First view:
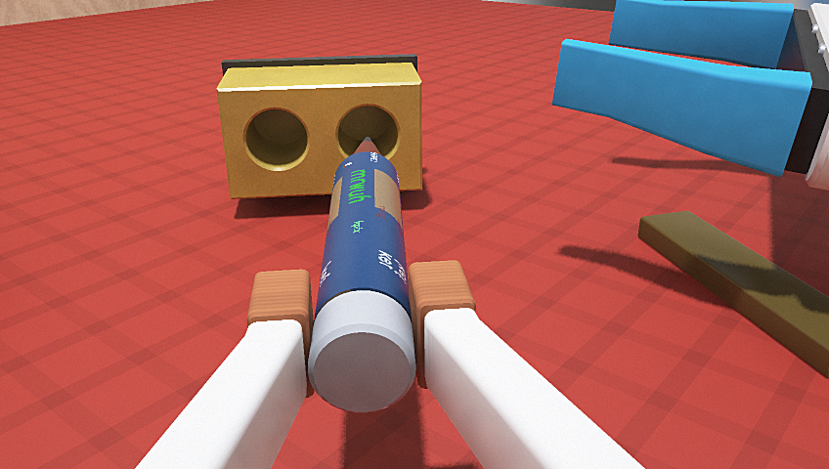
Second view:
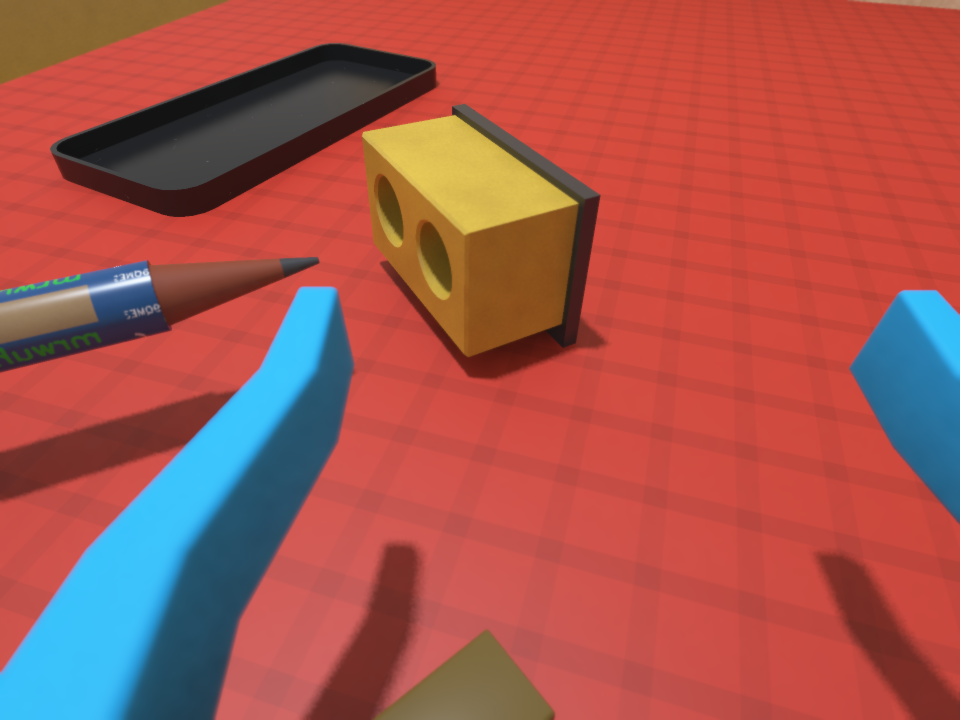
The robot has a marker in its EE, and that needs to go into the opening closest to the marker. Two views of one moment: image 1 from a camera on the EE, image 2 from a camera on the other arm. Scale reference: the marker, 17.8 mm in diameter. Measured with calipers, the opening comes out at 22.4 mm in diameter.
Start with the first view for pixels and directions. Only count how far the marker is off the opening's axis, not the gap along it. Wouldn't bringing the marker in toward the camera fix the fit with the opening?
No
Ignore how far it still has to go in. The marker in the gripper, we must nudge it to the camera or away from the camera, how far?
Away from the camera, 9 mm.
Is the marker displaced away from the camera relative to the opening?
No
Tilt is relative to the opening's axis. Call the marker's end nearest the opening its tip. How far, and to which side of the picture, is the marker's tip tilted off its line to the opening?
3° to the right
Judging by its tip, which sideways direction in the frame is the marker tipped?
Right
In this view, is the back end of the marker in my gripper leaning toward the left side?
Yes
